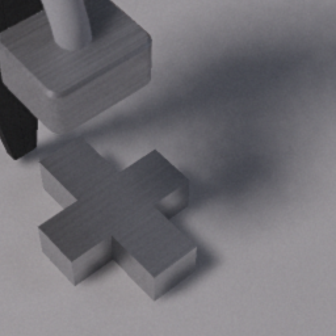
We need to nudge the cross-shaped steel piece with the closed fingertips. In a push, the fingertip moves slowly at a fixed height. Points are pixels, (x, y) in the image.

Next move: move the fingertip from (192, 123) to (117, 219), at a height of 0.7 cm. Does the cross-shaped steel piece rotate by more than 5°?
No
